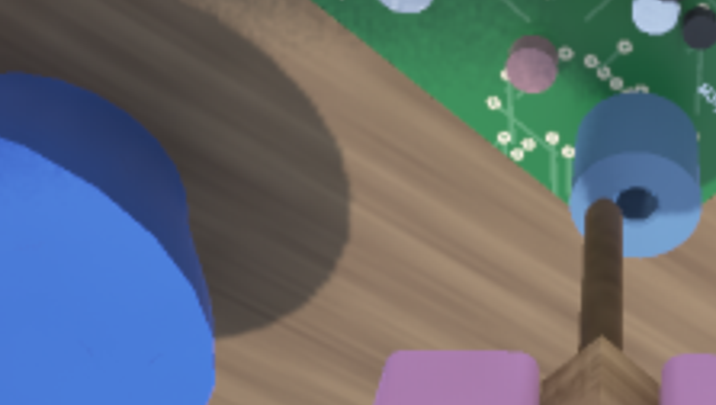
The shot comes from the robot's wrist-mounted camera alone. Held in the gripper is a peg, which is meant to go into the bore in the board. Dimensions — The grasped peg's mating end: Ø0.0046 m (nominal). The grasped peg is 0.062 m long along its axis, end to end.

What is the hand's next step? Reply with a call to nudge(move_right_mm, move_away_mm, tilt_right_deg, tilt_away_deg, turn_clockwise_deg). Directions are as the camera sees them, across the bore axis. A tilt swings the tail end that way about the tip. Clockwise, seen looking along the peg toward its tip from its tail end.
nudge(4.1, 1.3, -1, 6, 0)
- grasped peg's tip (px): [603, 205]
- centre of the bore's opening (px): [635, 206]
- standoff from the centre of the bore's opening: 1.6 mm
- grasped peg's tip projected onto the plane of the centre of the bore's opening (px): [604, 197]
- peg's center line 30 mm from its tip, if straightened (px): [594, 377]
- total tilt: 6°
